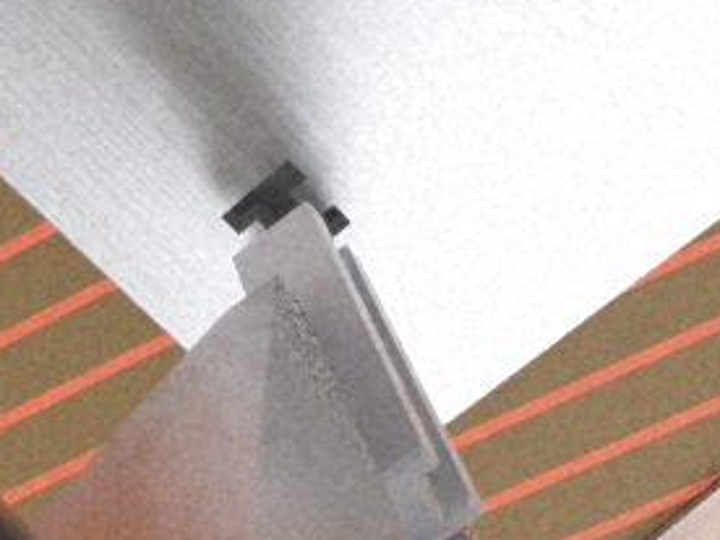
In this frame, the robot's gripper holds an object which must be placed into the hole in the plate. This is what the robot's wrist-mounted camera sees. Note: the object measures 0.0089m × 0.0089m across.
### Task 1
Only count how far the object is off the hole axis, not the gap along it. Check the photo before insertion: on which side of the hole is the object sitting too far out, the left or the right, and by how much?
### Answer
The right, 0.9 mm

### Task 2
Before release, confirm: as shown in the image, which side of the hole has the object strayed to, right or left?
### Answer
Right

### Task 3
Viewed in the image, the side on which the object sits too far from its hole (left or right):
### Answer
Right

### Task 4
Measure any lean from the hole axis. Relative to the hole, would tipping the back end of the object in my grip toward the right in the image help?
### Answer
No

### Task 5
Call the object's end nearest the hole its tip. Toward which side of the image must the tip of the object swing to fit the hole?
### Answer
Right

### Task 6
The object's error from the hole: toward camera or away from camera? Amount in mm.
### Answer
Away from camera, 1.1 mm.

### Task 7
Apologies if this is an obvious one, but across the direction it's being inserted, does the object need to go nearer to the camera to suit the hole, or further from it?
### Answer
nearer

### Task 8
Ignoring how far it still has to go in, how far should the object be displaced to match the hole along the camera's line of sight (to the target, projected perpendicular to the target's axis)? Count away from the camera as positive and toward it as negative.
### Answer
-1.1 mm

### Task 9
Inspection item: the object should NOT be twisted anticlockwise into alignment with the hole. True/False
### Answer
False

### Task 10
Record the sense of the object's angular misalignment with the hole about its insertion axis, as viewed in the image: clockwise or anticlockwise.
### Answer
clockwise

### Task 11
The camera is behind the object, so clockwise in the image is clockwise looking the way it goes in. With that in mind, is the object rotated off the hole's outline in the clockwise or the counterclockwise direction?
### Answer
It's rotated off in the clockwise direction.

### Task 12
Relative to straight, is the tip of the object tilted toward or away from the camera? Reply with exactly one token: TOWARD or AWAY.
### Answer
TOWARD
